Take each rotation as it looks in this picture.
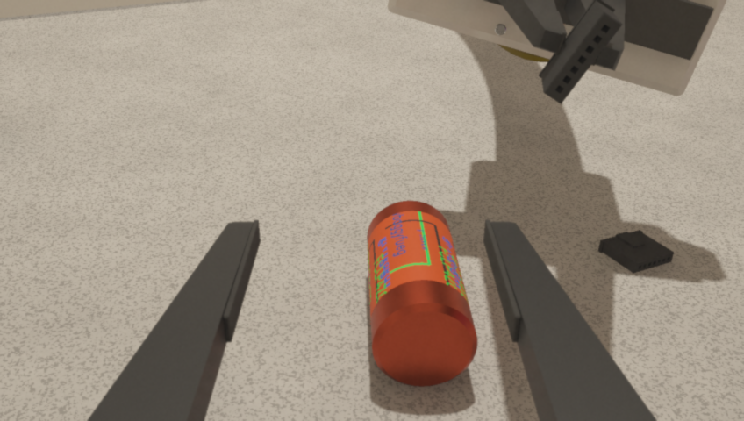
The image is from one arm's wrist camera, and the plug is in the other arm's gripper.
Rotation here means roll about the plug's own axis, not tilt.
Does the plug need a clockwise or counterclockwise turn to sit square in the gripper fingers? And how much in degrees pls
17° counterclockwise
